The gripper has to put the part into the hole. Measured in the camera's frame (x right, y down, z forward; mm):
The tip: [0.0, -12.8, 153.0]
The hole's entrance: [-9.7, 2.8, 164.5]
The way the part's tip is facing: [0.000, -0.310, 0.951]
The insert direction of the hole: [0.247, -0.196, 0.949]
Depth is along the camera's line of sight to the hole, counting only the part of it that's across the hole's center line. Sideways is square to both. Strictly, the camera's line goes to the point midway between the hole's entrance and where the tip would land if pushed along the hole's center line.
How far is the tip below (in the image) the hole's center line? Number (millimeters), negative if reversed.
-9
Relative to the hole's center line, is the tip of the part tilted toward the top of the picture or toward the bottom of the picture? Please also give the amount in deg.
up, 13 degrees
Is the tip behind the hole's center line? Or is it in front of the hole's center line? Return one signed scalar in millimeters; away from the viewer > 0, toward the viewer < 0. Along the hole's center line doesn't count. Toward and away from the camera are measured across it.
-19
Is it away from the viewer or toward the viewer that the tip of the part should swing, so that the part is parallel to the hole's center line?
toward
